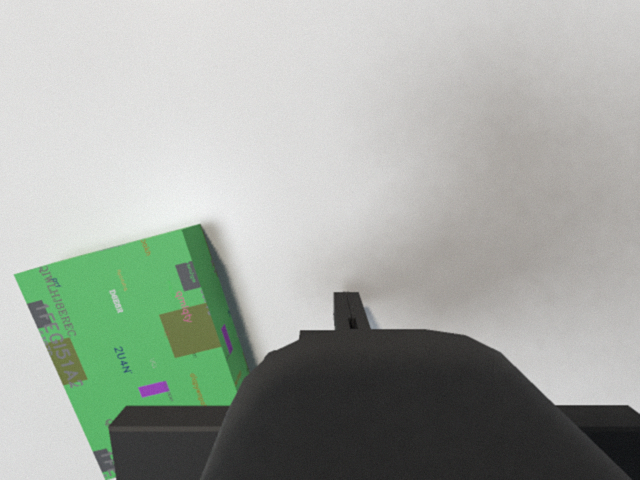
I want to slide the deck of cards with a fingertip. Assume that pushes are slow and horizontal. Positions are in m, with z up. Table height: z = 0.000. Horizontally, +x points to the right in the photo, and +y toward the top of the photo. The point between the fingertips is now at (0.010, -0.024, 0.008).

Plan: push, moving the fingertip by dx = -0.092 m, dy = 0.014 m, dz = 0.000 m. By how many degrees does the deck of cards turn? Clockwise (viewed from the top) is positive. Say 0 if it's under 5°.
-37

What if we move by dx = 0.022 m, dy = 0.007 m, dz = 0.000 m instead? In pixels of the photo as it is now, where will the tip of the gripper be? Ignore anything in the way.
(400, 286)
